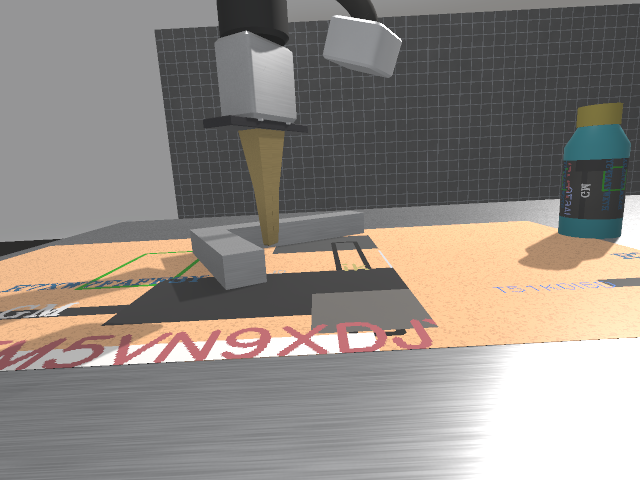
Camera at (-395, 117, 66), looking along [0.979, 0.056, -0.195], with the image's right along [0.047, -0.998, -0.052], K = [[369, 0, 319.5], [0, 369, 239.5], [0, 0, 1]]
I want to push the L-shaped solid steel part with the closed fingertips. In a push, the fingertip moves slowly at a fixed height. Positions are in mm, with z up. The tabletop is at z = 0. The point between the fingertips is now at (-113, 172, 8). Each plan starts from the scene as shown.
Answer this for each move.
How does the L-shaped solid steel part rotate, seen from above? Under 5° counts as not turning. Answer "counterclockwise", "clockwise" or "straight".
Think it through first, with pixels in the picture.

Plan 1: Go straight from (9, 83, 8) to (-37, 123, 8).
Center of mass: (266, 238)
Path: (371, 217) to (334, 225)
The line of the push goes through the center of mass.
That leaves almost no lever to turn it.
Answer: straight

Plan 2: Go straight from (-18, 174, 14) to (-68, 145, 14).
Center of mass: (266, 238)
Path: (285, 218) to (309, 225)
Looking along the push, its line passes 46 mm left of the center of mass.
Pushing on the left turns it clockwise.
Answer: clockwise
